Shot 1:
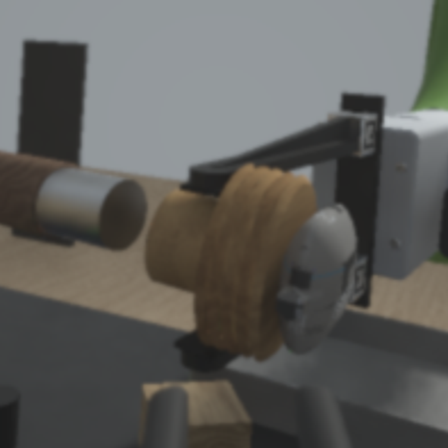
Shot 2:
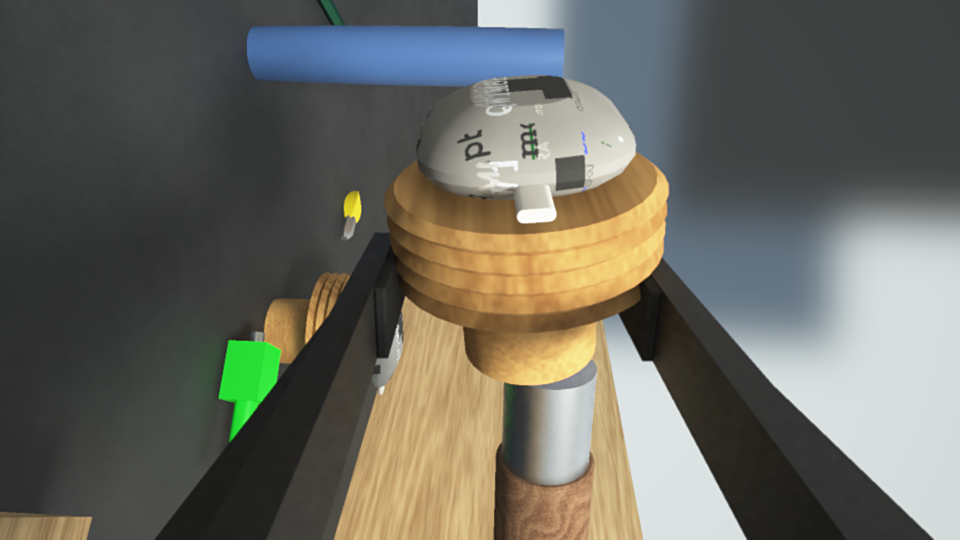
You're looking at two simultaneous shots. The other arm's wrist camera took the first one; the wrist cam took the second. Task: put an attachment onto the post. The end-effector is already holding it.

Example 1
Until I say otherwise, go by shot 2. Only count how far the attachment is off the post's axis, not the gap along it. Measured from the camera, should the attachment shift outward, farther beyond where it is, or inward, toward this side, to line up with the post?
Outward
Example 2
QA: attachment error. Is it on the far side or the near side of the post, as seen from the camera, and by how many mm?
Near side, 9.6 mm
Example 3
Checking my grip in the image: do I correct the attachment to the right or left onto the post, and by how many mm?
Right, 5.2 mm
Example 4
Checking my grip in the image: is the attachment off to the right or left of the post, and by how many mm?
Left, 5.2 mm
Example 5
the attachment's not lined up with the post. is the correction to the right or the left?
to the right
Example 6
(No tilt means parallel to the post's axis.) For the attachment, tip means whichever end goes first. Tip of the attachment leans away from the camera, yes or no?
Yes
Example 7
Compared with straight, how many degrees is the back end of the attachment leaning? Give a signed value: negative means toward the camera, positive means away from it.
-10.2°
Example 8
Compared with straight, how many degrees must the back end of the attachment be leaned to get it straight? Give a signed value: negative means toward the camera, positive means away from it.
+10.2°
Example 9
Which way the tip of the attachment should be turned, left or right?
It should be turned to the left.
